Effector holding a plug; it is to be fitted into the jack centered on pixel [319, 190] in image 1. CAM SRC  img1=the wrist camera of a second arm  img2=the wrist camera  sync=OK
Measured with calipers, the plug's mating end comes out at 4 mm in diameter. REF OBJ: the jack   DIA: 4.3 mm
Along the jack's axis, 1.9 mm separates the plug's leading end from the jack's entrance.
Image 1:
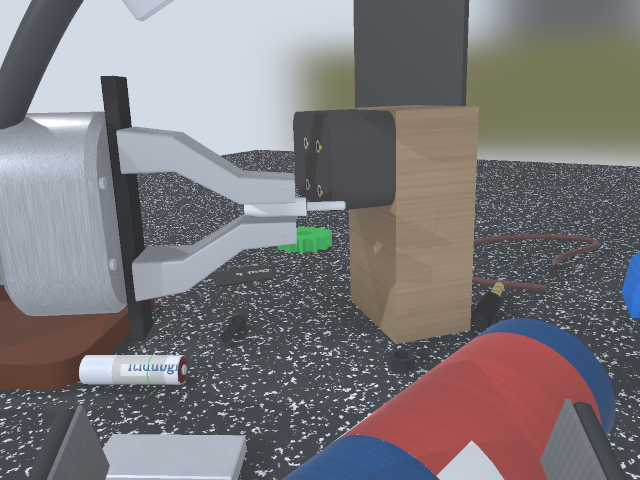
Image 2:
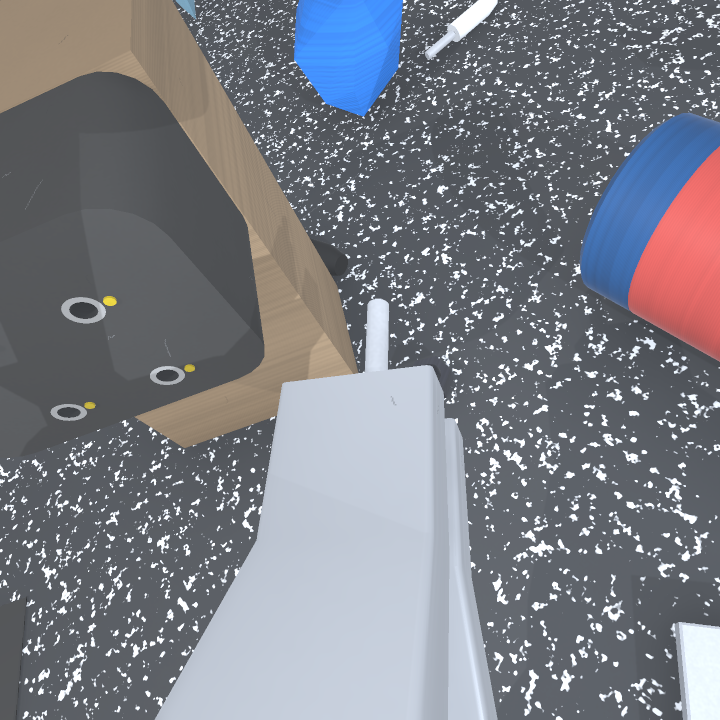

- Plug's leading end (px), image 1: (345, 205)
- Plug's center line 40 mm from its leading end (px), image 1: (257, 208)
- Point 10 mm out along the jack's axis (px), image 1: (301, 192)
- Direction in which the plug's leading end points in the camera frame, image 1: [1.00, -0.04, 0.05]
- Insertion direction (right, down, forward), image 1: [0.95, -0.11, 0.29]
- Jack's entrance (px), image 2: (167, 375)
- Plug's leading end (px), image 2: (378, 302)
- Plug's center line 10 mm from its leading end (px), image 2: (377, 348)
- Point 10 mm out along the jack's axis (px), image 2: (168, 419)
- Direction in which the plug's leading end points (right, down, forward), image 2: [0.03, -0.87, 0.50]
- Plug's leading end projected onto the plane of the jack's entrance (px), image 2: (376, 295)
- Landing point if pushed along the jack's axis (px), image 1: (349, 204)

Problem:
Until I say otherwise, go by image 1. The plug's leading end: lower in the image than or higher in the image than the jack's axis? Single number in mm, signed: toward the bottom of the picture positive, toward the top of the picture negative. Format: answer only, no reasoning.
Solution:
8.3

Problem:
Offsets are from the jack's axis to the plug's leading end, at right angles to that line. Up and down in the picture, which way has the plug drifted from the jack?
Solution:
Down

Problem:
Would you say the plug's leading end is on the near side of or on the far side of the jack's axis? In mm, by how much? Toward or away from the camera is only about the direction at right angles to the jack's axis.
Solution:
Near side, 44.0 mm

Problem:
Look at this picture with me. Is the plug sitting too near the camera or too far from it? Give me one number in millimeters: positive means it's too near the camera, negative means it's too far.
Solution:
+44.0 mm

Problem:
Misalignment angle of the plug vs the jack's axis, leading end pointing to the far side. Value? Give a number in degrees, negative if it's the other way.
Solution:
-14
